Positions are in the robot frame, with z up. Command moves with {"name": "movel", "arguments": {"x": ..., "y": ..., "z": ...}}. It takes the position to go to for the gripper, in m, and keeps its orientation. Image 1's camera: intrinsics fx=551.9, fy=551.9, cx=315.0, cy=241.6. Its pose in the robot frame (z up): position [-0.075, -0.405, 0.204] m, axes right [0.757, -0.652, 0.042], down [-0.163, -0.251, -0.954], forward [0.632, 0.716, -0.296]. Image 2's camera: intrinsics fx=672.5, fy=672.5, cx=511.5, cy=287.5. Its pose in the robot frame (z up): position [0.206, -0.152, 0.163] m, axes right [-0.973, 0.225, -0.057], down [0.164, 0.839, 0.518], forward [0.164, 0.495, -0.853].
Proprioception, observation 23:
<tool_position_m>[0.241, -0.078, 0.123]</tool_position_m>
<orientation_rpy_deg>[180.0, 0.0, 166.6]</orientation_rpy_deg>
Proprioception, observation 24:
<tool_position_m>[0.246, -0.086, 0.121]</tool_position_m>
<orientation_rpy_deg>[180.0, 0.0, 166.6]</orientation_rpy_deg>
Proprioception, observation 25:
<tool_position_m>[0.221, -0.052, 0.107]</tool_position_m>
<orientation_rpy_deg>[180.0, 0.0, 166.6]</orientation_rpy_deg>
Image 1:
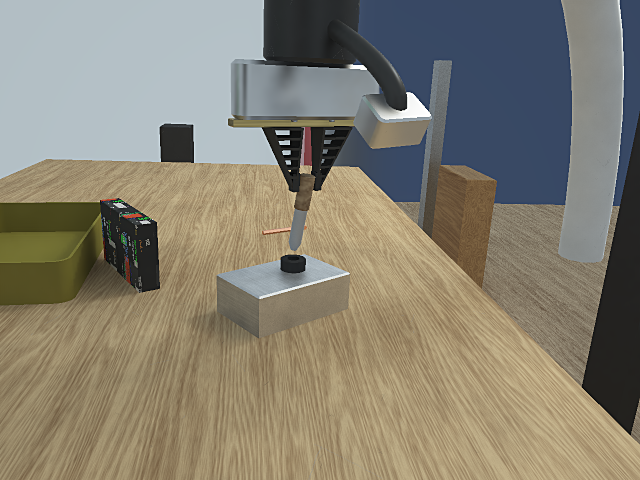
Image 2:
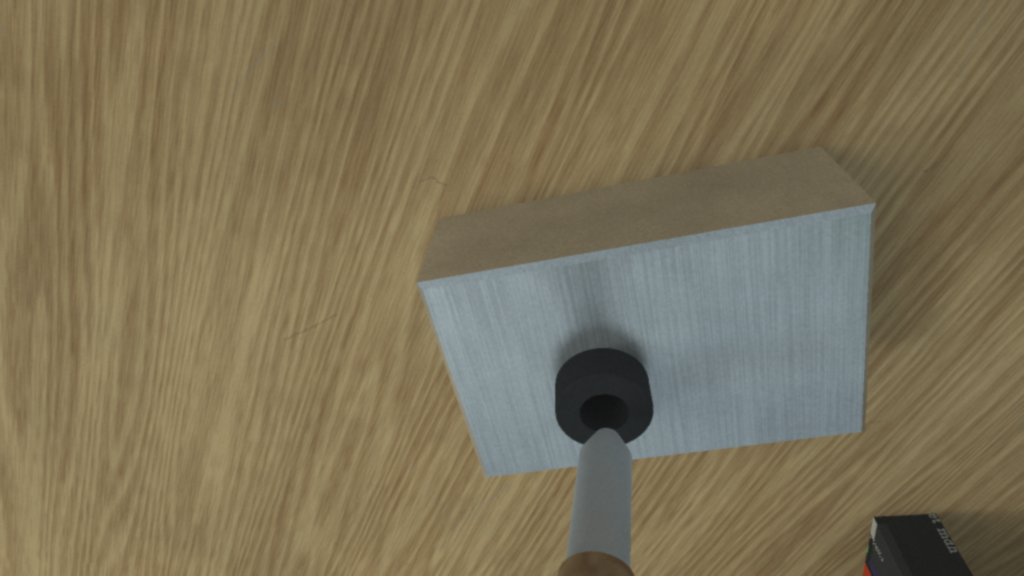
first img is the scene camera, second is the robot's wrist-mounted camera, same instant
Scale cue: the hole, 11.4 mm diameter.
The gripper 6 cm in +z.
{"name": "movel", "arguments": {"x": 0.221, "y": -0.052, "z": 0.167}}

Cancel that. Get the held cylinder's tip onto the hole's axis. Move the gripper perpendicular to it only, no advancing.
{"name": "movel", "arguments": {"x": 0.221, "y": -0.052, "z": 0.107}}

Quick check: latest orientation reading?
[180.0, 0.0, 166.6]
